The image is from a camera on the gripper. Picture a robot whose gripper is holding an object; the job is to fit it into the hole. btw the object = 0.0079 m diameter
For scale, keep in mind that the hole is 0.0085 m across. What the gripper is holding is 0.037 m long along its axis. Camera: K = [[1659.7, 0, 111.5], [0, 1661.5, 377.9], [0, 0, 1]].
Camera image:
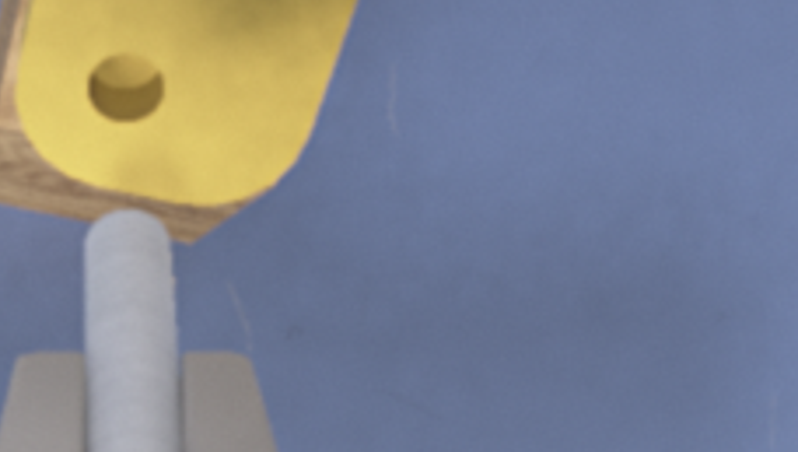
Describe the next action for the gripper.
It's lined up and straight, so push it straight in.
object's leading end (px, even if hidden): (127, 243)
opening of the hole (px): (125, 88)
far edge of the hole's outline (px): (126, 123)
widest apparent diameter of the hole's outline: 78 px
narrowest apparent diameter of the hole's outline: 70 px
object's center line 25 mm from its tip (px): (133, 408)
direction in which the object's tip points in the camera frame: [-0.01, -0.60, 0.80]
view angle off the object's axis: 33°
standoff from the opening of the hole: 30.9 mm
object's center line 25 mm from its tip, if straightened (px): (130, 409)
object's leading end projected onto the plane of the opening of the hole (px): (125, 88)
